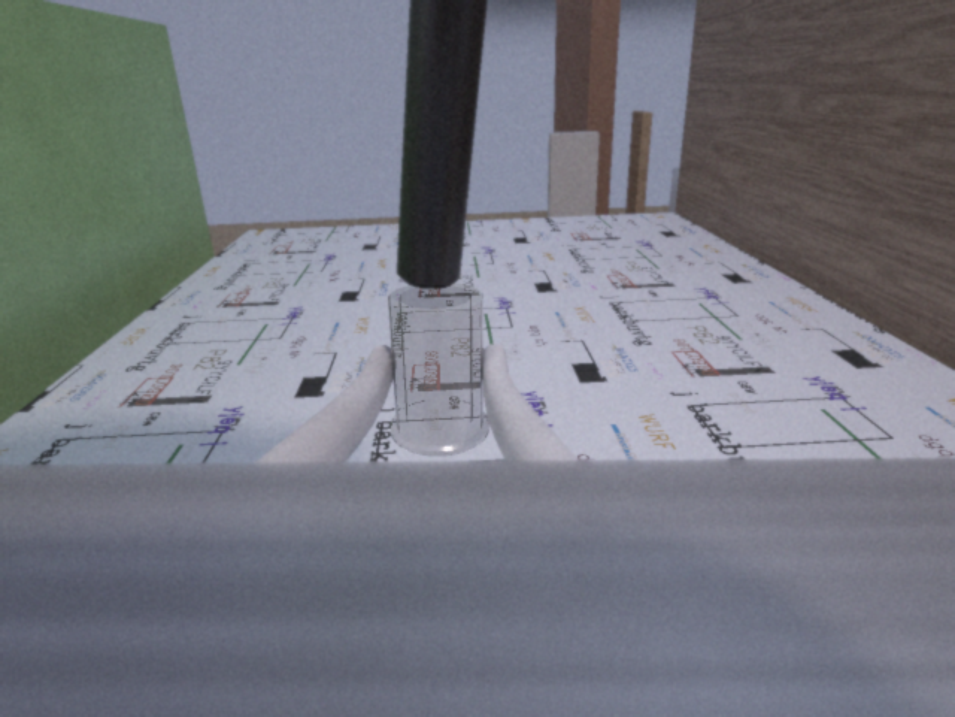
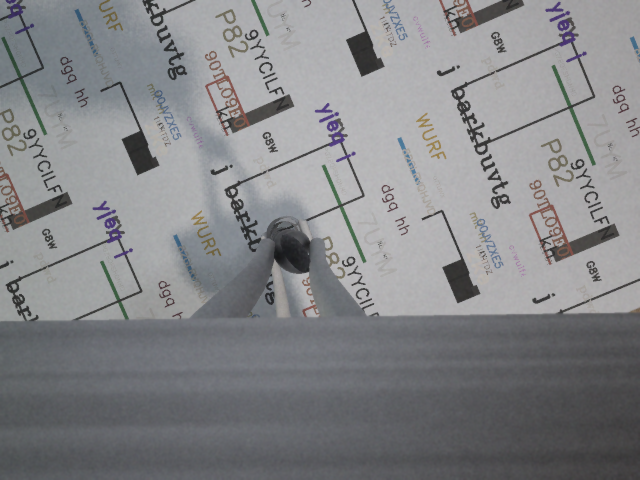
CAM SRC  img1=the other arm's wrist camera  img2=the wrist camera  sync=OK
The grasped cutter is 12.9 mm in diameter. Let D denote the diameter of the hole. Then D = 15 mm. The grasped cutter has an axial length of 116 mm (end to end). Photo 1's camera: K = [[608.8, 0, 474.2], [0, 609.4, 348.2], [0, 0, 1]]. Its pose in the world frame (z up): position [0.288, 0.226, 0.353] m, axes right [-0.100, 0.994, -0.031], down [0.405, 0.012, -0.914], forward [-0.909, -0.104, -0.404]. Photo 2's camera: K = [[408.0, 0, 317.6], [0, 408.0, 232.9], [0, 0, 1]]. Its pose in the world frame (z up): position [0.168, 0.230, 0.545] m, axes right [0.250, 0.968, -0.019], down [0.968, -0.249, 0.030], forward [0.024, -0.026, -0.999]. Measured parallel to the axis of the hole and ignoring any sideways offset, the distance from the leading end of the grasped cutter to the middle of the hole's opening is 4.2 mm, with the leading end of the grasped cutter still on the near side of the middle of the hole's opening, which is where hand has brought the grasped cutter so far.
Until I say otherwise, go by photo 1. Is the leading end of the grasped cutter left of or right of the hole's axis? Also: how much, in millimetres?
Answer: Left, 1 mm
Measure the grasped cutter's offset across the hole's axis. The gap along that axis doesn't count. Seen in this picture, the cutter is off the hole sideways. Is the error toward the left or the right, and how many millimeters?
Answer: Toward the left, 1 mm
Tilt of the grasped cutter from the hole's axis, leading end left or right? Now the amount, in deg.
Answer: Left, 6 deg
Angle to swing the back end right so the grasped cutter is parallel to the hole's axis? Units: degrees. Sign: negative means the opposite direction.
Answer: -6
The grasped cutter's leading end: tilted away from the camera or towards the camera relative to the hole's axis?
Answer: Away
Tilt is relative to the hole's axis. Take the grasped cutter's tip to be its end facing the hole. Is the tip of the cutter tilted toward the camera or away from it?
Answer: away
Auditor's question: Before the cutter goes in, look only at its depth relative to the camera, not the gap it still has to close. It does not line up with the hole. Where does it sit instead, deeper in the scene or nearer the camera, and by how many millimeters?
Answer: Nearer the camera, 2 mm
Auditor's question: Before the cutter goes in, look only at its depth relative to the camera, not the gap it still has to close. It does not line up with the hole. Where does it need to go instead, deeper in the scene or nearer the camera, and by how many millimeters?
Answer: Deeper in the scene, 2 mm
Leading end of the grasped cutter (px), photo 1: (427, 279)
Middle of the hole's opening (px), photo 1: (435, 296)
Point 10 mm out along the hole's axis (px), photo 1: (433, 249)
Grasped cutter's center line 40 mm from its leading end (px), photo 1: (444, 62)
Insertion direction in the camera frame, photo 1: [0.01, 0.91, 0.41]
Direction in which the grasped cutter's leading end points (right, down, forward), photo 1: [-0.10, 0.89, 0.44]
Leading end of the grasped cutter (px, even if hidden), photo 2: (281, 238)
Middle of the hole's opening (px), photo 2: (283, 234)
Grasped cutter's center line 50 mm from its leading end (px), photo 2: (285, 242)
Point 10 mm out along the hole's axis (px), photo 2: (281, 235)
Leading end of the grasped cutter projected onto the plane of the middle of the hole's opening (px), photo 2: (282, 238)
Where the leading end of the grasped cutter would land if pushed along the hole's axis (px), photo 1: (428, 299)
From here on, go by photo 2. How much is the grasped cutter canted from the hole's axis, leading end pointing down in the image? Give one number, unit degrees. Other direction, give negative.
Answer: 0
